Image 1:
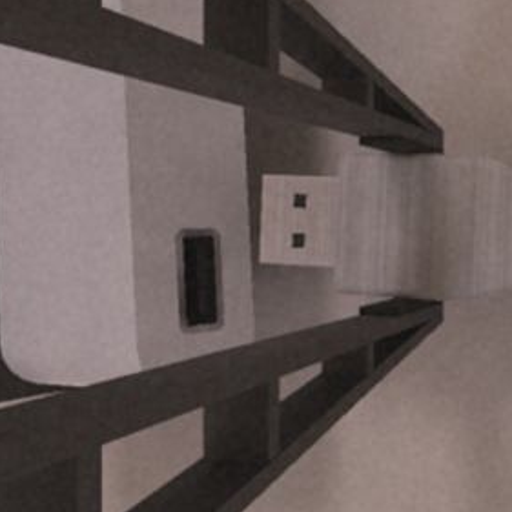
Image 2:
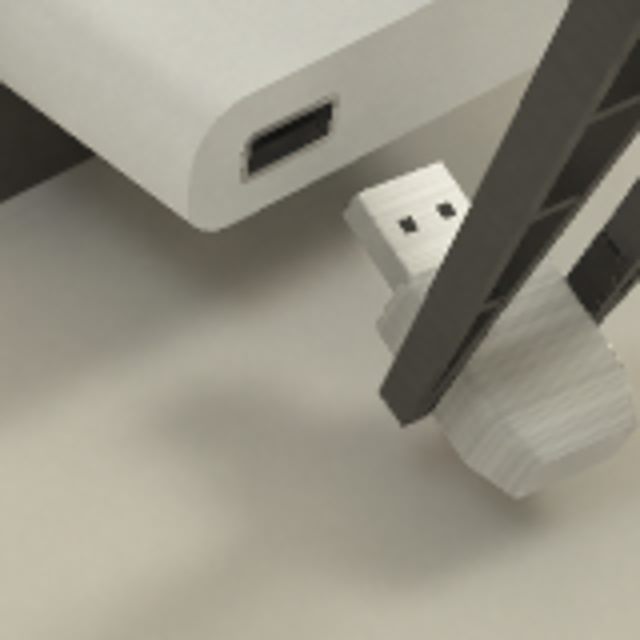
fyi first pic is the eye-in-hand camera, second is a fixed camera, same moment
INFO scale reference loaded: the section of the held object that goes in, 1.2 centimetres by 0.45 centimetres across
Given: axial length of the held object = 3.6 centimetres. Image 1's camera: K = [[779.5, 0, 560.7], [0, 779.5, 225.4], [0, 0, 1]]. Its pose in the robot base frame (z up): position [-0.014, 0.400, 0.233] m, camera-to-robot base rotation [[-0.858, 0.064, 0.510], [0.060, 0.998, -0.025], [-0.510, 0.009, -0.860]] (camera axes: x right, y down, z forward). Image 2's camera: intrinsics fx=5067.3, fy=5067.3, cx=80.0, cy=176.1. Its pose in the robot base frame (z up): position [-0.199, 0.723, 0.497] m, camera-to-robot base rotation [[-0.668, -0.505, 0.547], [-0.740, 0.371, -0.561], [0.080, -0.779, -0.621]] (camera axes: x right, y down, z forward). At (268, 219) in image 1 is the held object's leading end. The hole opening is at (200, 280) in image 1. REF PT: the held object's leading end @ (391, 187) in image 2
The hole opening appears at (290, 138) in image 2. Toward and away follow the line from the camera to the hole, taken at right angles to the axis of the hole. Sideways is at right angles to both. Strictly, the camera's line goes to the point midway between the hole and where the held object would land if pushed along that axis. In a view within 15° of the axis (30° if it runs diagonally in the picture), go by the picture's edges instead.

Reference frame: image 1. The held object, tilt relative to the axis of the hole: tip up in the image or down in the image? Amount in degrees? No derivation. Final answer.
Up, 7°
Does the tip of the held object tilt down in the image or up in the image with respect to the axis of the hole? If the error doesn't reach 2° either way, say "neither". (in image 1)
Up
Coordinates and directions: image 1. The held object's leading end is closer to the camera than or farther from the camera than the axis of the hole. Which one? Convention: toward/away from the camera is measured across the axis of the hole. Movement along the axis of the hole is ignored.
Farther
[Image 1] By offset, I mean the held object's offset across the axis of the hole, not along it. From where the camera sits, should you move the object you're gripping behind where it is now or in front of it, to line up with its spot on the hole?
In front
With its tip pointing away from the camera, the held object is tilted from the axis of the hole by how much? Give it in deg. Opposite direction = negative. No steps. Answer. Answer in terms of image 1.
-21
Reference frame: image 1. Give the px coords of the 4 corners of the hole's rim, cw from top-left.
(182, 236), (213, 235), (218, 323), (186, 327)
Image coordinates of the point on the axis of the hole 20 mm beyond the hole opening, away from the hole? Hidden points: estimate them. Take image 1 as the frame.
(301, 275)
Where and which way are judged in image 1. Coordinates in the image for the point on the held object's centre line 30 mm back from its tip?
(480, 228)
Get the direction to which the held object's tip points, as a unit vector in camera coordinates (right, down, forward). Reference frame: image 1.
[-0.99, -0.04, 0.17]
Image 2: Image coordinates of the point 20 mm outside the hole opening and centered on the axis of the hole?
(422, 233)
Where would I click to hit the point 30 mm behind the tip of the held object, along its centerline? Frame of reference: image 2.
(543, 412)
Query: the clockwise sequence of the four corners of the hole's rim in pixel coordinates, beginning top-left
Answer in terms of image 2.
(250, 141), (333, 99), (328, 134), (246, 176)
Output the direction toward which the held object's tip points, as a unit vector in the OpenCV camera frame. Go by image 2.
[-0.51, -0.79, 0.34]
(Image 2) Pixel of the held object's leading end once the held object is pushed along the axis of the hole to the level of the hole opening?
(337, 148)
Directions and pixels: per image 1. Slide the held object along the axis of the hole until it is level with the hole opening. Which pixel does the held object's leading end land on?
(229, 223)
